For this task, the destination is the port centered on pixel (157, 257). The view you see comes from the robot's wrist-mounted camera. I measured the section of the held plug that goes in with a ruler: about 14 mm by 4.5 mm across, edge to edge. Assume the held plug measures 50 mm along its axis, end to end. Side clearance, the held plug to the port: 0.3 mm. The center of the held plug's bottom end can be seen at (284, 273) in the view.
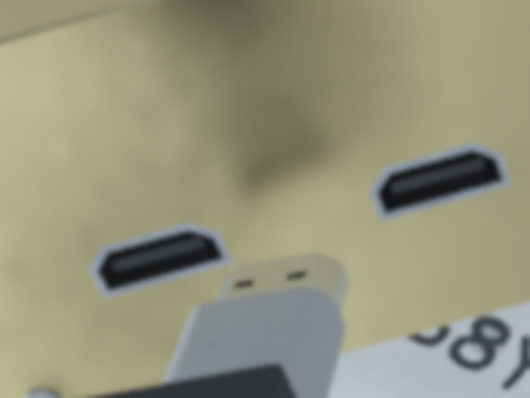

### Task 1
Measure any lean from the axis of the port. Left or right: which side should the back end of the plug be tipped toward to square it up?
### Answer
Right
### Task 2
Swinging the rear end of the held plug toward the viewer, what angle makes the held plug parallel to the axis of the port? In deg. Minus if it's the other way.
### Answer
3.9
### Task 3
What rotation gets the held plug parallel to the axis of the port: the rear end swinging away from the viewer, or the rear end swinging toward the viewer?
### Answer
toward
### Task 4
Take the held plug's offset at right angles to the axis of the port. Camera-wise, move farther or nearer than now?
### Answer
Farther
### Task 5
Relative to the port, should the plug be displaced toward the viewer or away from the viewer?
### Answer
Away from the viewer
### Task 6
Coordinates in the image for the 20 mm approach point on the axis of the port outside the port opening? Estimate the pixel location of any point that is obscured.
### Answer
(146, 359)
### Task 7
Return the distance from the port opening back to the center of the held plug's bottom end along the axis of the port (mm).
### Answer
11.8
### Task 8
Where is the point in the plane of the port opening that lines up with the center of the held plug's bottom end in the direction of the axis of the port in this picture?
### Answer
(284, 217)
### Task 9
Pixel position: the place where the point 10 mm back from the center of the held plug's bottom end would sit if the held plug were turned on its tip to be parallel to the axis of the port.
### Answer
(285, 326)
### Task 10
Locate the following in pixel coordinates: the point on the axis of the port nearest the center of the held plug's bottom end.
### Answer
(150, 315)
